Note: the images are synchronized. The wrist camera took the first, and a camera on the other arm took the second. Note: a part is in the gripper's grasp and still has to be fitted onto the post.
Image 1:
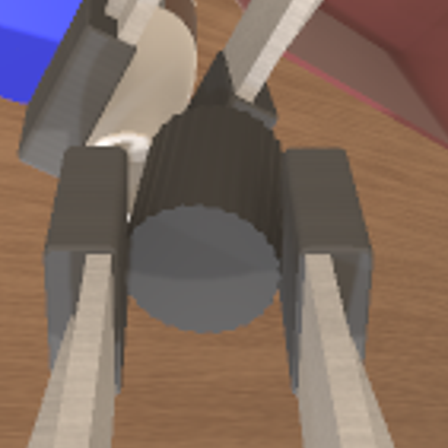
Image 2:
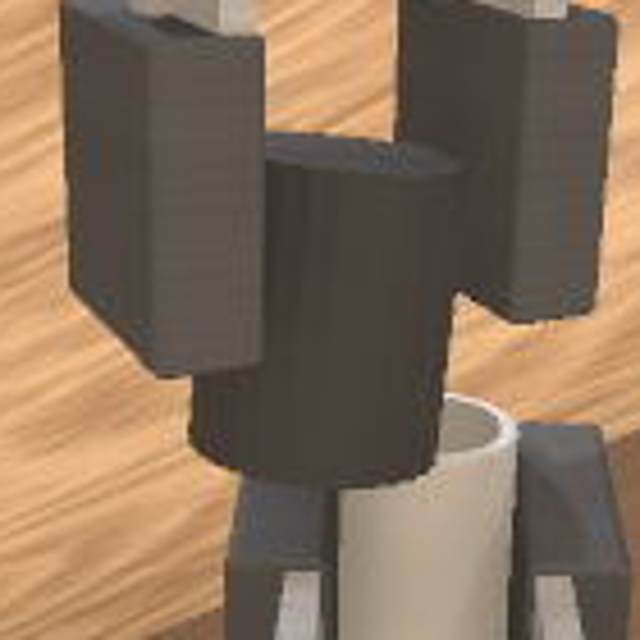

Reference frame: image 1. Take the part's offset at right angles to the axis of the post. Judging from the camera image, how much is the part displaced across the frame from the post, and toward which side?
14 mm toward the right
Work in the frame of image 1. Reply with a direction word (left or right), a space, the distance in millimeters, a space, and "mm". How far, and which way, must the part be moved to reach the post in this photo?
left 14 mm
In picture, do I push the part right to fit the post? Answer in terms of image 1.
No
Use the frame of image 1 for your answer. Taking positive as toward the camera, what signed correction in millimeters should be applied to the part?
-4 mm
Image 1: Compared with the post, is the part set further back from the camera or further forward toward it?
Further forward
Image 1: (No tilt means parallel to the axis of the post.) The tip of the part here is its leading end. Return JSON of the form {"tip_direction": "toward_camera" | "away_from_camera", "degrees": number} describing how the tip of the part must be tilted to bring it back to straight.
{"tip_direction": "away_from_camera", "degrees": 4}
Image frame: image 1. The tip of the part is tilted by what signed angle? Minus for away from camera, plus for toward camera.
+4°
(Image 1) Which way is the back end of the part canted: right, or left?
It's canted left.
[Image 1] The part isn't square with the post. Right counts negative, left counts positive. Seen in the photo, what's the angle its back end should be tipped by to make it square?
-6°
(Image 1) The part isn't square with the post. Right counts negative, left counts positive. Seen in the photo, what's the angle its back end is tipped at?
6°
